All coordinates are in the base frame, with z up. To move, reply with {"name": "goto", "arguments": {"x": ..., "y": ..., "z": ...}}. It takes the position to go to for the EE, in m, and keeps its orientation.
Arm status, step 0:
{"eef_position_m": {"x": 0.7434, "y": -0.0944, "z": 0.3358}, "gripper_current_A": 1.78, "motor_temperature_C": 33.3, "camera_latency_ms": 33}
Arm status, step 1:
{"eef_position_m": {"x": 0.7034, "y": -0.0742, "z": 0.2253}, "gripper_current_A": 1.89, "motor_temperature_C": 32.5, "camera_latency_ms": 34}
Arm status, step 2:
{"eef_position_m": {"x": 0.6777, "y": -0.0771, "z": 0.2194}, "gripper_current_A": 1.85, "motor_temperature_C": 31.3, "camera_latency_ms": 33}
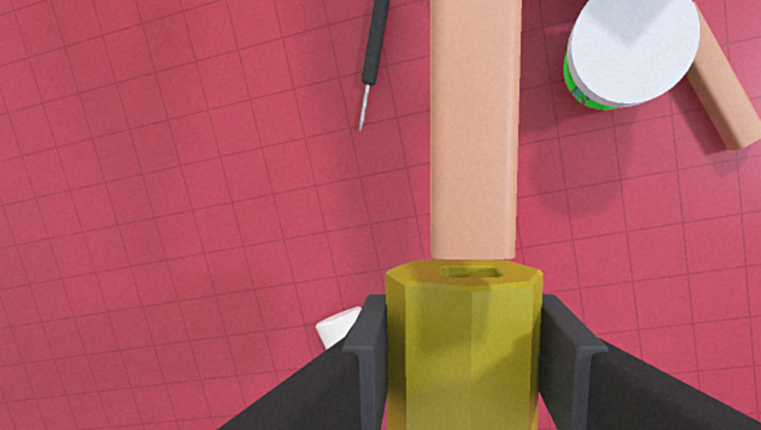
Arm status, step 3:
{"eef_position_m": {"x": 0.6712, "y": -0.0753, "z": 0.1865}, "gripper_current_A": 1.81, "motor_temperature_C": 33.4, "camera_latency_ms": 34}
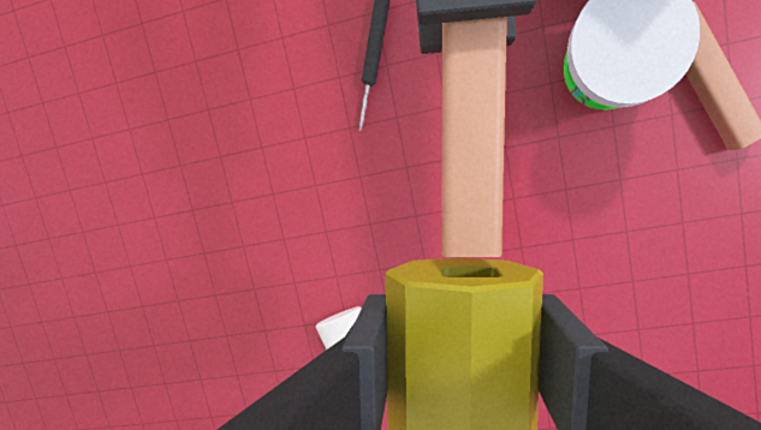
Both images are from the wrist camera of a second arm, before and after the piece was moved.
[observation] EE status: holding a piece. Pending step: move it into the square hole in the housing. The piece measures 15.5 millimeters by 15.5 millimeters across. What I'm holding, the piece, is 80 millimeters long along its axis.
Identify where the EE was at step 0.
{"x": 0.7434, "y": -0.0944, "z": 0.3358}
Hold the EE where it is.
{"name": "goto", "arguments": {"x": 0.6712, "y": -0.0753, "z": 0.1865}}
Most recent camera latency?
34 ms
